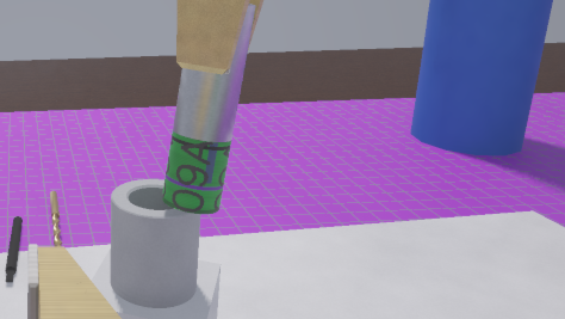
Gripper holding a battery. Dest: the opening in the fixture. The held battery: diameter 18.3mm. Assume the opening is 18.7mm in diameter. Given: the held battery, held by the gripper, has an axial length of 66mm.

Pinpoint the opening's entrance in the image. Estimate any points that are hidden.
[155, 196]
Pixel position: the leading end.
[190, 204]
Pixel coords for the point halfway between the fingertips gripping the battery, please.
[211, 67]
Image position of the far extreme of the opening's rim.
[156, 185]
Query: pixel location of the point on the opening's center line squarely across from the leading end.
[155, 187]
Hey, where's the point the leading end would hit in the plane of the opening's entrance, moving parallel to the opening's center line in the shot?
[189, 213]
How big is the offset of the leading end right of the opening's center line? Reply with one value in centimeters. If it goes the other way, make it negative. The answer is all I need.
1.13
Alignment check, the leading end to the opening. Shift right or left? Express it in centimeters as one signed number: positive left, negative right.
1.13
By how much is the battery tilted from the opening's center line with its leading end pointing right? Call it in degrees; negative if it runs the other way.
-6
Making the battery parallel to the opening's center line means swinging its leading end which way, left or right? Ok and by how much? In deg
right, 6°
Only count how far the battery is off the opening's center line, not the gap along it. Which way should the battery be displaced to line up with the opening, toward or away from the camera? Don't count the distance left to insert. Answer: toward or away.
away
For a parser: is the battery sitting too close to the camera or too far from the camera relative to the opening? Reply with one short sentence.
It is too close to the camera.
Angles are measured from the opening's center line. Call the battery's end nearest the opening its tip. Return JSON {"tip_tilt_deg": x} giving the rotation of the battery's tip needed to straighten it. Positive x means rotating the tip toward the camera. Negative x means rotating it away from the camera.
{"tip_tilt_deg": -7}
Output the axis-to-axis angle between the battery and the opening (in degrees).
9°
